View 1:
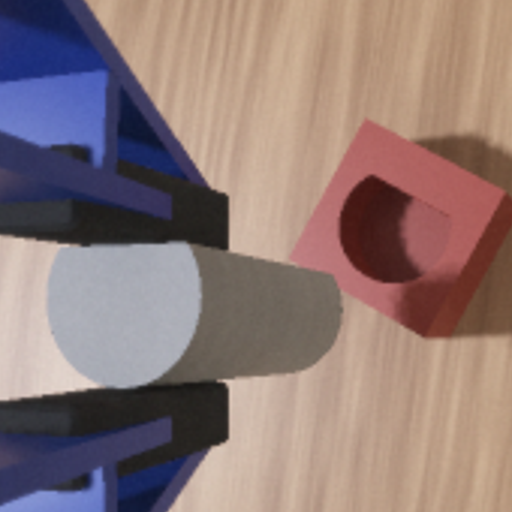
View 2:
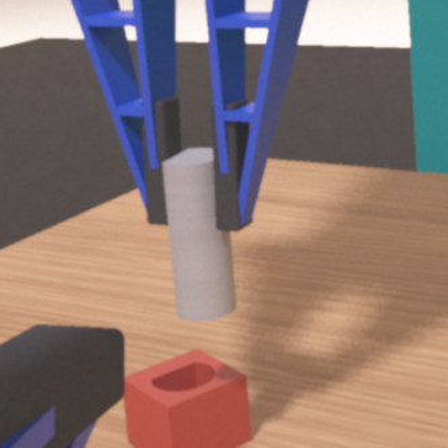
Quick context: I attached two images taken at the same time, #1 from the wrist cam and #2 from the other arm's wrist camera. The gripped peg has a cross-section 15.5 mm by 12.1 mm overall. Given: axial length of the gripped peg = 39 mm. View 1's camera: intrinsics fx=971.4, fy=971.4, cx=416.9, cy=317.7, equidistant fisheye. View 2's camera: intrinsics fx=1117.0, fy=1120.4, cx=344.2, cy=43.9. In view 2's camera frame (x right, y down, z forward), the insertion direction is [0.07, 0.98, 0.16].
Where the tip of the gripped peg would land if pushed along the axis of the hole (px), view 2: [213, 396]

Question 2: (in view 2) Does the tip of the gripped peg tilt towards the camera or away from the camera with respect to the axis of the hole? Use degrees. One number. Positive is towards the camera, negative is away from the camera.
0.0
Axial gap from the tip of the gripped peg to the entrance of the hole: 23.1 mm

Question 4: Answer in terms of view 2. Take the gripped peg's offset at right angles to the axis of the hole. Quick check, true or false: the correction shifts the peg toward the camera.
False

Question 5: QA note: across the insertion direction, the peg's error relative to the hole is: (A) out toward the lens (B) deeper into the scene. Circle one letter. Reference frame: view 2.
A
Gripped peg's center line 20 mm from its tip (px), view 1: [212, 304]
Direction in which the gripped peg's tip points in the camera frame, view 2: [0.07, 0.98, 0.16]
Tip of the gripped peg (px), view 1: [282, 310]
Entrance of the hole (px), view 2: [183, 376]
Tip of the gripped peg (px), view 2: [205, 308]
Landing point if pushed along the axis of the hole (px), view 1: [339, 315]

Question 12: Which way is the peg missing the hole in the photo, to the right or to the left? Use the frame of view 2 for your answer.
It's missing it to the right.

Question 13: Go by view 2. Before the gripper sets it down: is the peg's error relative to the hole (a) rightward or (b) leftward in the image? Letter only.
a
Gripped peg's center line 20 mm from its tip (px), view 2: [198, 230]
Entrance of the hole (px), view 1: [394, 225]
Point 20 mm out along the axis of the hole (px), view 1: [353, 206]
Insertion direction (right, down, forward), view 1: [0.23, 0.02, 0.97]

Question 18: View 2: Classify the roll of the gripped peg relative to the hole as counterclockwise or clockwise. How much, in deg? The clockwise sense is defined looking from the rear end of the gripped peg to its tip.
29.4° counterclockwise
